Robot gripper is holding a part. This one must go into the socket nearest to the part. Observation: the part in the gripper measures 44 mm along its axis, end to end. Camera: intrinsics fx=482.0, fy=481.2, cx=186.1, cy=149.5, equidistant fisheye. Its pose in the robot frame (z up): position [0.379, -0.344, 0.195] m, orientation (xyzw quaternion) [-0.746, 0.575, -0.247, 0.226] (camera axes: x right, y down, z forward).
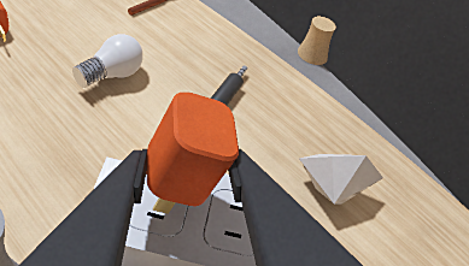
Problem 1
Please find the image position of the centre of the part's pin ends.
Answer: (160, 198)
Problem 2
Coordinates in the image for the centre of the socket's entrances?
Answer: (159, 202)
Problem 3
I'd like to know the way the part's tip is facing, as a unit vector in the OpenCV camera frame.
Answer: [-0.39, 0.64, 0.66]
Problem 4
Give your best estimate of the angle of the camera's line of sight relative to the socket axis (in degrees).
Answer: 32.4
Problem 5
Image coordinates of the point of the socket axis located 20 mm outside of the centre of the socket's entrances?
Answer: (163, 173)
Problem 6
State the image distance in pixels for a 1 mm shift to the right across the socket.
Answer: 2.5
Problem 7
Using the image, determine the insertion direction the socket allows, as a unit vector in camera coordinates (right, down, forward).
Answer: [-0.11, 0.62, 0.78]
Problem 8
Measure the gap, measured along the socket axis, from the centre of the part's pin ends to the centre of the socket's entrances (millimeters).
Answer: 3.2
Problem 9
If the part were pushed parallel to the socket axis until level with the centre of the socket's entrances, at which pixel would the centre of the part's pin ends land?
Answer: (159, 202)
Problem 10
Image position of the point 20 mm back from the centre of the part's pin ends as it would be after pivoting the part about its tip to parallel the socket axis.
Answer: (163, 168)
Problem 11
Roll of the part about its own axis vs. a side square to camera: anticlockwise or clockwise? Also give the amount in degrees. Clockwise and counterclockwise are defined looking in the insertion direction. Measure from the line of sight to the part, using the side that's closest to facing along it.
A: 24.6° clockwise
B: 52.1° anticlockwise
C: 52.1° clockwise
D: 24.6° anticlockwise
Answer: D
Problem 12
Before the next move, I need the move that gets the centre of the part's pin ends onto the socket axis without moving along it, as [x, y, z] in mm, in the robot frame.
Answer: [0.0, 0.0, 0.0]
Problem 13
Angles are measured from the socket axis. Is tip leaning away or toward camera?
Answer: toward
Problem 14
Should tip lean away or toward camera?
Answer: away
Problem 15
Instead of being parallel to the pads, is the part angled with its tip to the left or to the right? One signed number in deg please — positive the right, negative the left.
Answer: -23.6
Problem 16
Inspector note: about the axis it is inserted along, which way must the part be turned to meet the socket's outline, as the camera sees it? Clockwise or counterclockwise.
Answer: clockwise
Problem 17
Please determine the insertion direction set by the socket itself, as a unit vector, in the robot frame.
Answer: [0.00, 0.00, -1.00]
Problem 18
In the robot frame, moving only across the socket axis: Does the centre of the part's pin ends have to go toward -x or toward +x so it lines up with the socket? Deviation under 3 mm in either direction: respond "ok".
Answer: ok
